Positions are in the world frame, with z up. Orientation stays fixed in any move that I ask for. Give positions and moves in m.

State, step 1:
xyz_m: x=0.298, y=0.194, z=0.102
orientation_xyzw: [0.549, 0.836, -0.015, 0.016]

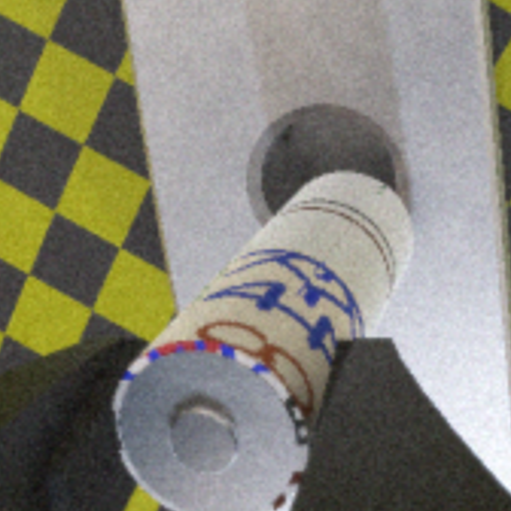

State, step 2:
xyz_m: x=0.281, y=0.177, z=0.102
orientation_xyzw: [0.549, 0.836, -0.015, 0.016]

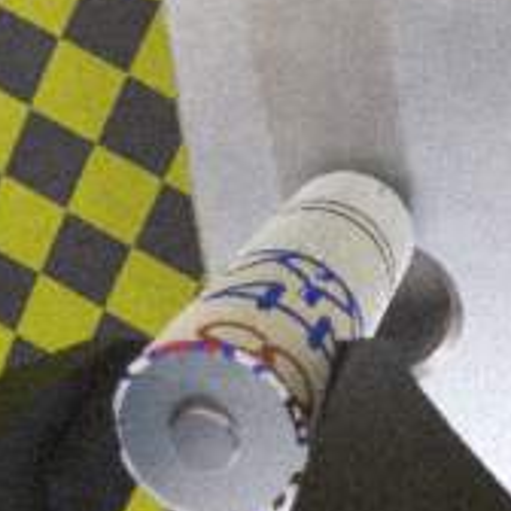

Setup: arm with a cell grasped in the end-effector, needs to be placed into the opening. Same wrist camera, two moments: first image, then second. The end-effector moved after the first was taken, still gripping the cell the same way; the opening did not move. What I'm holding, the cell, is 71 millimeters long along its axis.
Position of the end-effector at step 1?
x=0.298, y=0.194, z=0.102
